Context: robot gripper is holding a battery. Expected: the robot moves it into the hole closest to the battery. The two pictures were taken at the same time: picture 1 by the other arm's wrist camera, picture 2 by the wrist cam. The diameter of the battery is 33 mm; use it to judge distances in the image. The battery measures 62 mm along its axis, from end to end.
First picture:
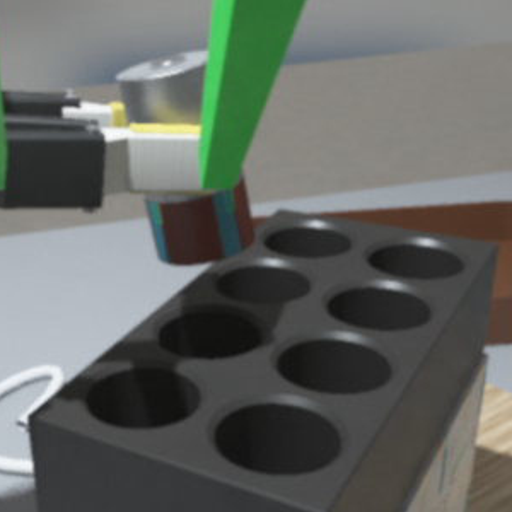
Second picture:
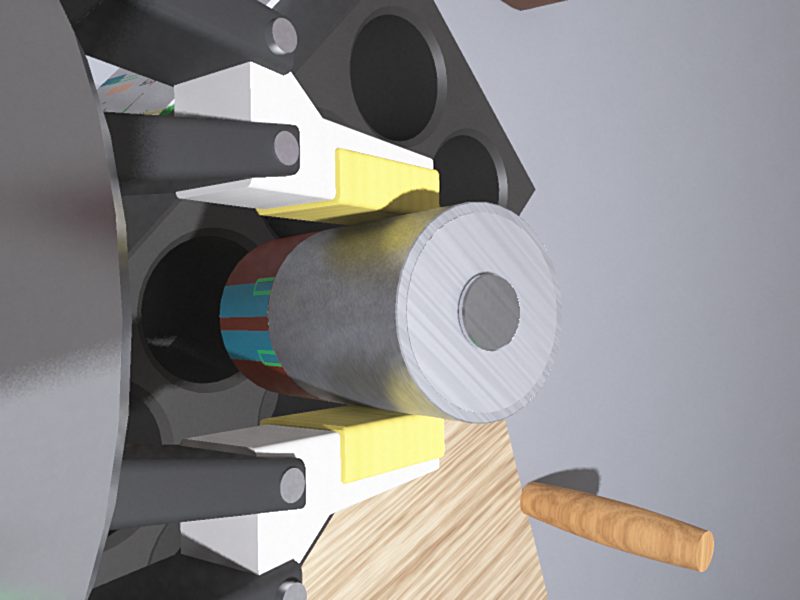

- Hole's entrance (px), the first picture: (209, 330)
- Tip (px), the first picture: (206, 246)
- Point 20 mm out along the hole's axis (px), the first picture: (208, 278)
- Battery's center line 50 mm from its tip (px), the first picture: (175, 99)
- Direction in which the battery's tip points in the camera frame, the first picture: [0.23, 0.90, 0.36]
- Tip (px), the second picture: (292, 316)
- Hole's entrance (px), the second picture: (215, 310)
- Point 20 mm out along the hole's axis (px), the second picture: (263, 317)
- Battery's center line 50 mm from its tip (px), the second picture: (440, 313)
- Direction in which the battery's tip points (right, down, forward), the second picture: [-0.58, 0.03, 0.81]
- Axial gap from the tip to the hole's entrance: 31.0 mm
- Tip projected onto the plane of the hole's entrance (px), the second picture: (213, 305)
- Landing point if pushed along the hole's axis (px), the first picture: (207, 328)

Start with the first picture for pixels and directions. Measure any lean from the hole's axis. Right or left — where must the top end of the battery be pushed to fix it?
It must be pushed to the right.

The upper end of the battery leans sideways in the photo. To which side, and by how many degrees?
Left, 10°

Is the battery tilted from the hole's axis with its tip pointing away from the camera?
No

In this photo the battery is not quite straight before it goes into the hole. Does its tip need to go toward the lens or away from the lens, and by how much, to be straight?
Away from the lens, 3°

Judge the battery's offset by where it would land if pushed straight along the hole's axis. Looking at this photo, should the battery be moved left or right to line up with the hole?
It should be moved right.

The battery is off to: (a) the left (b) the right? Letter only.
a

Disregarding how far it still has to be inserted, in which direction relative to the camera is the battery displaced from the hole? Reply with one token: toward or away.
away

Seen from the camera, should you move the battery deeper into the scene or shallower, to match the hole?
Shallower

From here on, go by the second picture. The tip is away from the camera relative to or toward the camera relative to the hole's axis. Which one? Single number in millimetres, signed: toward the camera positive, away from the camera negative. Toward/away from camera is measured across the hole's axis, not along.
0.6

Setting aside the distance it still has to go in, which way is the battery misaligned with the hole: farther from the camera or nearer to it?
Nearer
